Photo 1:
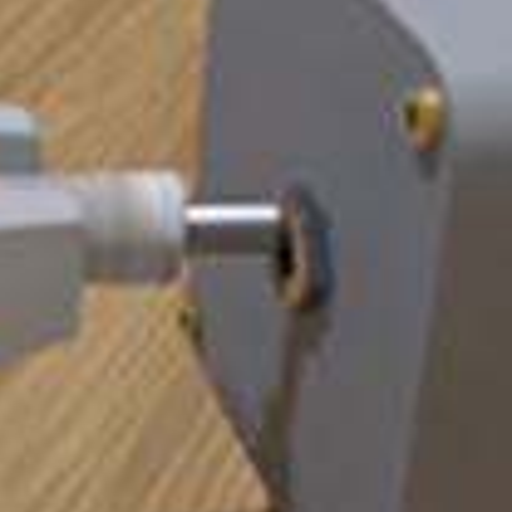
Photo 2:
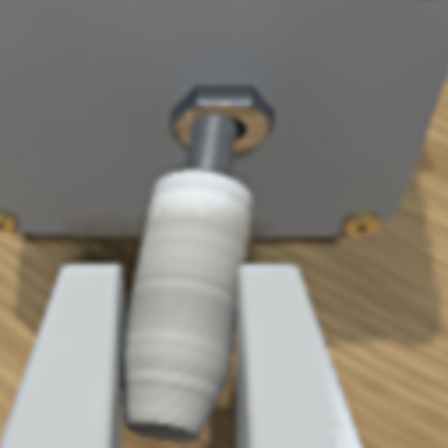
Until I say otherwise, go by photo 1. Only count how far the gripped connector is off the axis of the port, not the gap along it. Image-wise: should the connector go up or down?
Down
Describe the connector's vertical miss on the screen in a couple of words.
Too far up
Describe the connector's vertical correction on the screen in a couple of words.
Move it down
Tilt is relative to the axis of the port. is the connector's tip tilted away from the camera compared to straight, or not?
no
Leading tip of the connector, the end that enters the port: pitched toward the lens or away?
Toward the lens
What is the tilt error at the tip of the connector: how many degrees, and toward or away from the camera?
7° toward the camera
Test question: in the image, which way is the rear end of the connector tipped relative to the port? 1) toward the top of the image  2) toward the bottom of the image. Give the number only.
1
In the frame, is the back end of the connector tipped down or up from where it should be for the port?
up
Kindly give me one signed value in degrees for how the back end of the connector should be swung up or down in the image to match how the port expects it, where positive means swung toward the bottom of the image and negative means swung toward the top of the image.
+4°
